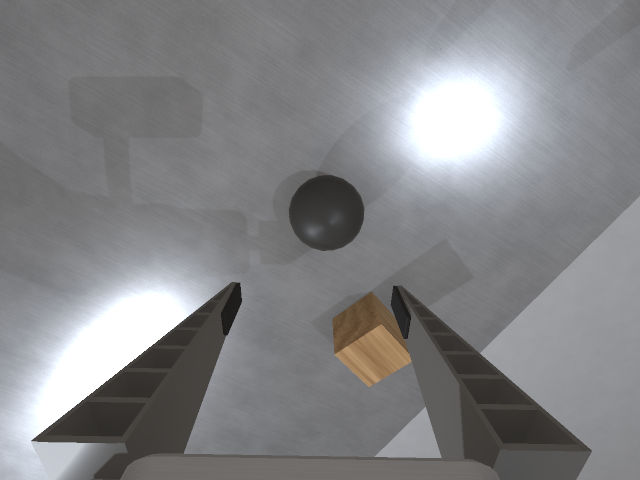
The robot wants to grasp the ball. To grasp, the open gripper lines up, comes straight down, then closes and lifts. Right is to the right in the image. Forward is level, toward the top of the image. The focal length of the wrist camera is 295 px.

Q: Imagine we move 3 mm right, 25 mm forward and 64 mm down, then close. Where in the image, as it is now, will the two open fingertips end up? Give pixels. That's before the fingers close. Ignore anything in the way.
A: (264, 211) and (378, 214)

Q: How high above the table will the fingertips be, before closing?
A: 31 mm

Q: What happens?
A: It's held firmly, and lifts cleanly.

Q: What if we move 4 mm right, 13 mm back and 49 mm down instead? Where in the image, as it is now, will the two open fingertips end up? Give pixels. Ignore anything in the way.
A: (266, 269) and (380, 272)

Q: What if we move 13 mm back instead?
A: (243, 312) and (389, 315)

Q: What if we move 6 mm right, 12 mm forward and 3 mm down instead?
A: (252, 268) and (404, 271)

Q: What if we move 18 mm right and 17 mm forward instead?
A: (273, 262) and (429, 266)
